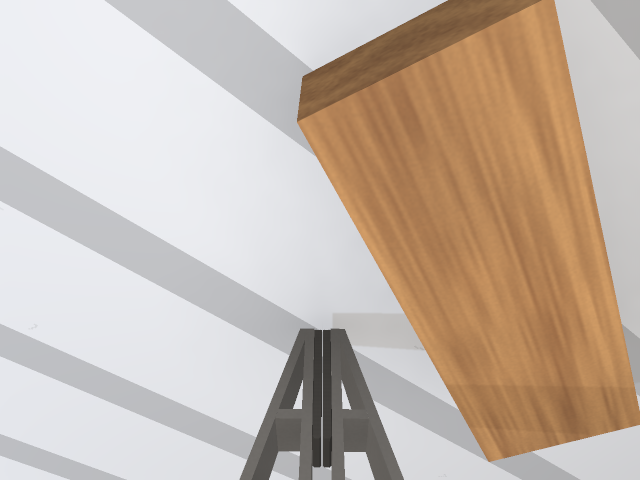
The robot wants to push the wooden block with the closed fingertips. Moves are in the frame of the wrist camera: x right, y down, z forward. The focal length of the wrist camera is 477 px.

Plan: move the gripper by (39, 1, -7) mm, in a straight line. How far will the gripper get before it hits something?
About 19 mm
